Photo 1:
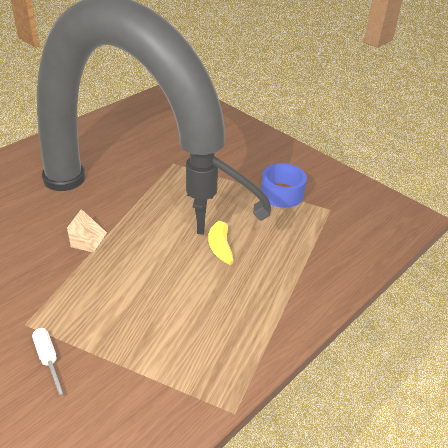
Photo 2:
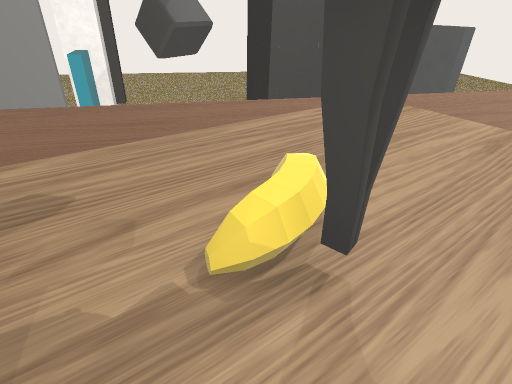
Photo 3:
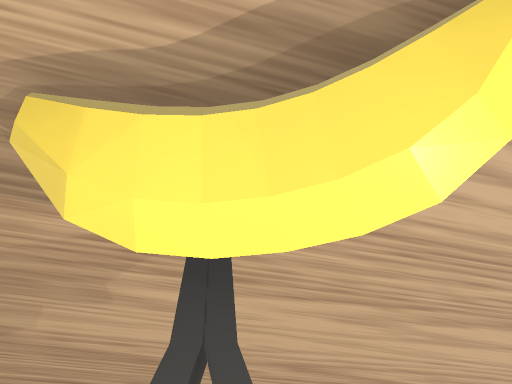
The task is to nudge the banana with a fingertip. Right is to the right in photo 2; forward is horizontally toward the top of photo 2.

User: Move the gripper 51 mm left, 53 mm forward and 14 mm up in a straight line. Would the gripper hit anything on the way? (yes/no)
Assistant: yes
